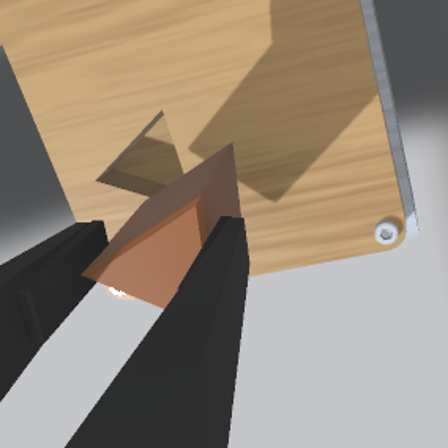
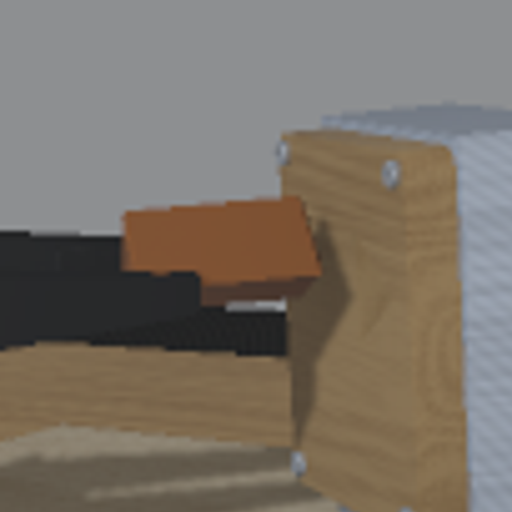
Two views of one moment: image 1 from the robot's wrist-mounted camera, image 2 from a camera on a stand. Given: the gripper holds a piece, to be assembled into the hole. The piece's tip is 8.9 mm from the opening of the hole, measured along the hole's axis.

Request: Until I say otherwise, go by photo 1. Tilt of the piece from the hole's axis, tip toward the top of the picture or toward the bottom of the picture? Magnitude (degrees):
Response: 1 deg down

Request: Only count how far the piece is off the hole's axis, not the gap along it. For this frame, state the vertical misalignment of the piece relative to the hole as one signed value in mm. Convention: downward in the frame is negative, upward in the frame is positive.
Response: -4 mm

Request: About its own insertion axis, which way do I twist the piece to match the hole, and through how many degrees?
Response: Counterclockwise, through 10 degrees.

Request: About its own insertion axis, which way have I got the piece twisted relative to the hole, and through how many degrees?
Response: Clockwise, through 10 degrees.

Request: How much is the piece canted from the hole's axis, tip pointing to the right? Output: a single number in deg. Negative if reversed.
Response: -6

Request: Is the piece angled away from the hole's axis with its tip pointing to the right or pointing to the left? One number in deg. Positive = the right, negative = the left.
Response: -6
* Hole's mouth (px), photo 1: [151, 168]
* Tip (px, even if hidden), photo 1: [208, 196]
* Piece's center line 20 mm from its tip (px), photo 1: [193, 223]
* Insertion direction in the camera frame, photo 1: [0.06, -0.37, 0.93]
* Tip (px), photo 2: [310, 256]
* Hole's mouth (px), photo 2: [369, 292]
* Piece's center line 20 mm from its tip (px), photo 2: [230, 263]
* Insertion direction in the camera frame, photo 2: [0.99, -0.11, 0.12]
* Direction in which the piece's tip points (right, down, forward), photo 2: [1.00, -0.09, 0.01]
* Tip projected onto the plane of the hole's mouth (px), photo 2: [344, 252]
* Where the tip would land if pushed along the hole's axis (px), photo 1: [217, 185]

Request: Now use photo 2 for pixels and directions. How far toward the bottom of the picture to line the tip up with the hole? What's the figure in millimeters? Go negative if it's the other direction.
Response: 10

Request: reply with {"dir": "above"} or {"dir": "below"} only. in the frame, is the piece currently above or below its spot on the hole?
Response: {"dir": "above"}
